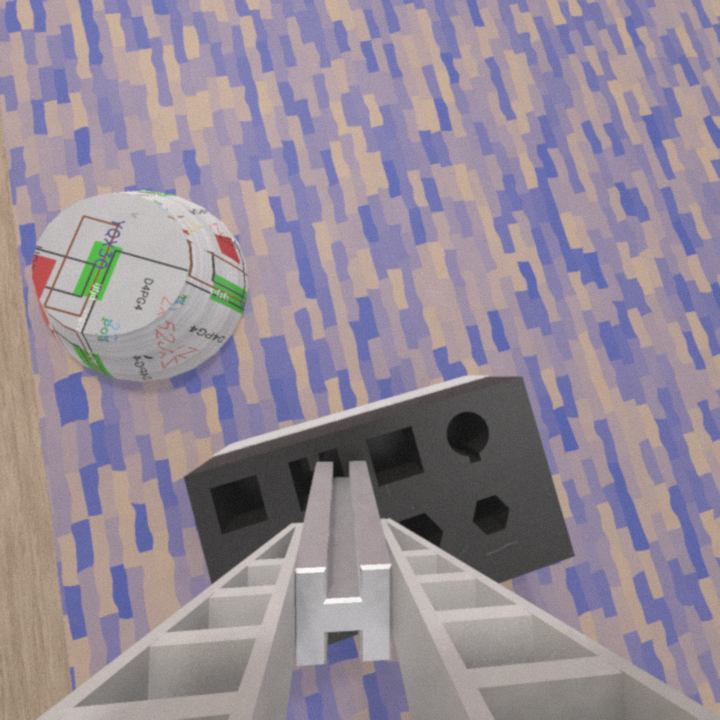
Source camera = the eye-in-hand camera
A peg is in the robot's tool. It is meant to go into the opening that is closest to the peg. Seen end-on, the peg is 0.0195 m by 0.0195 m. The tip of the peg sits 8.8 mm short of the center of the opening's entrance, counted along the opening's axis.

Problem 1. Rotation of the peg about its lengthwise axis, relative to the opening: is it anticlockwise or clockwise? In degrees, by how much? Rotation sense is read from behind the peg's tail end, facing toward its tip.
clockwise, 15°
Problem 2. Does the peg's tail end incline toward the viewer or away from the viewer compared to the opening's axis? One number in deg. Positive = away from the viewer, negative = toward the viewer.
4
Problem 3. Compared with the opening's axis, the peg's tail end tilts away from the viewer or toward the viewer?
away
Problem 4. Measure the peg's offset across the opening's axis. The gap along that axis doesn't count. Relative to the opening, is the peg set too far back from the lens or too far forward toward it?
Too far forward toward the lens, 0.7 mm.
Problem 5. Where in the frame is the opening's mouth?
(319, 479)
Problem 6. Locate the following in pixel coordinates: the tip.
(341, 485)
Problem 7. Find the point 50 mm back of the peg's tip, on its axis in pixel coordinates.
(342, 572)
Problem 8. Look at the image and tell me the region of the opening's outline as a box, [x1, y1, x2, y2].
[289, 449, 348, 510]
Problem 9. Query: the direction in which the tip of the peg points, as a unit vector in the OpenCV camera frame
[-0.07, -0.01, 1.00]
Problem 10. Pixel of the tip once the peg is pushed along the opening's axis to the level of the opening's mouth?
(340, 478)
